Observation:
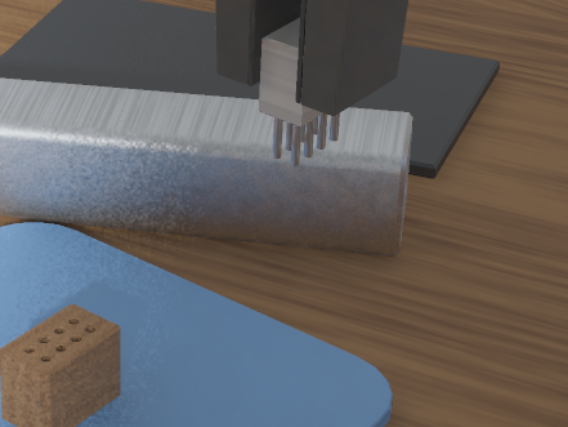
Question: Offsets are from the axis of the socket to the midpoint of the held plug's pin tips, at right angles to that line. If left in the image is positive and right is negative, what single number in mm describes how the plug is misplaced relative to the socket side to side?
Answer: -38.0 mm
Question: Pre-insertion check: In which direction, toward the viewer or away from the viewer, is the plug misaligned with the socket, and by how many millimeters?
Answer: Away from the viewer, 21.5 mm
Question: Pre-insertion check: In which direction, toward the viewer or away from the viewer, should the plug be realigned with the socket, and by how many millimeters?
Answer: Toward the viewer, 21.5 mm
